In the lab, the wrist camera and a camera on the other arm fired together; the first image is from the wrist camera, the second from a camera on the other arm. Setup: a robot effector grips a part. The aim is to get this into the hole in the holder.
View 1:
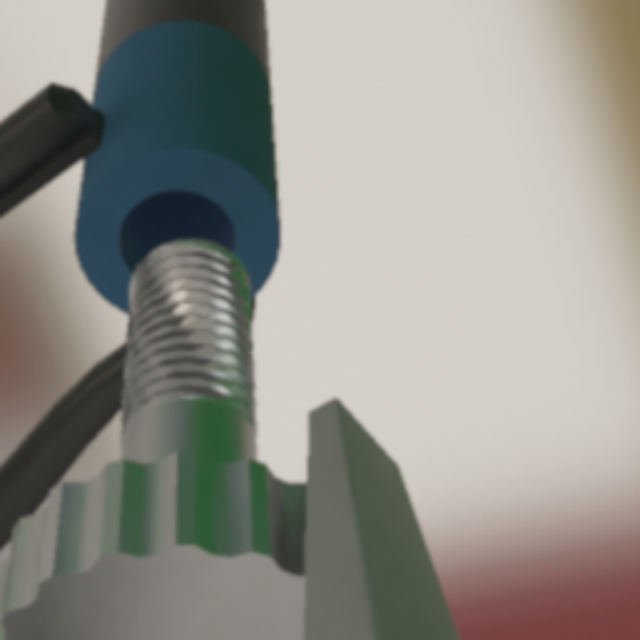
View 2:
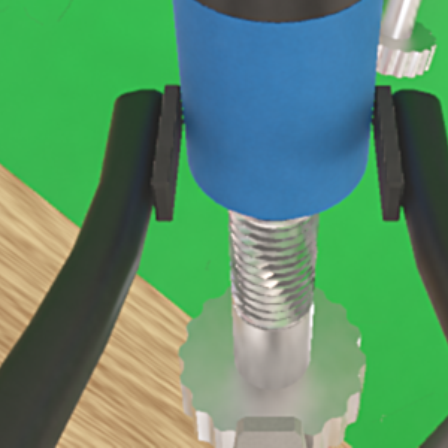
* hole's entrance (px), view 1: (177, 242)
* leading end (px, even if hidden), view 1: (190, 287)
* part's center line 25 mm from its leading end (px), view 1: (189, 414)
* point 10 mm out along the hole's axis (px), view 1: (175, 285)
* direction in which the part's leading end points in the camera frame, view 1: [0.04, -0.72, 0.69]
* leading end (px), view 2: (274, 188)
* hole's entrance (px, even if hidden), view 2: (277, 149)
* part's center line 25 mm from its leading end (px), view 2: (272, 276)
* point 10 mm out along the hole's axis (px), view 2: (277, 190)
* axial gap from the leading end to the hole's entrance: 0.0116 m
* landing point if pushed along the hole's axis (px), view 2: (273, 140)
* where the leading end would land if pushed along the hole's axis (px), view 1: (191, 237)
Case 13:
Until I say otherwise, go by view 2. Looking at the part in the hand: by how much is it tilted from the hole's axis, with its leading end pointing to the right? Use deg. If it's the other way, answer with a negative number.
0.6
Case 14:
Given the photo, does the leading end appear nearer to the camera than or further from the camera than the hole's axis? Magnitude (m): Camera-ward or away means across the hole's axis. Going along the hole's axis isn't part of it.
0.0020 m further
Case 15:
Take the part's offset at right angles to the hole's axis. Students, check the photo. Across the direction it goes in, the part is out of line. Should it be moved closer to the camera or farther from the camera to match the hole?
Closer
